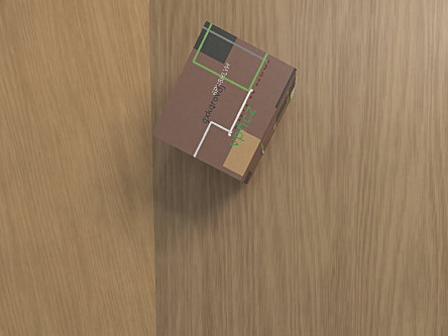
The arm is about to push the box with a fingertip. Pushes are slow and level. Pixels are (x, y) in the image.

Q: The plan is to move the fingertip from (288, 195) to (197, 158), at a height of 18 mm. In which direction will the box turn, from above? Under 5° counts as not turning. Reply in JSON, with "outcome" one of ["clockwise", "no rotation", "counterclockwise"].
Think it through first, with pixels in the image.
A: In the image, it goes mostly left.
The center of mass is at (229, 111). Projected to the push's height, it's at (231, 115).
The push's line passes below the center of mass.
Pushing left, below the center of mass, turns it clockwise.
Answer: {"outcome": "clockwise"}
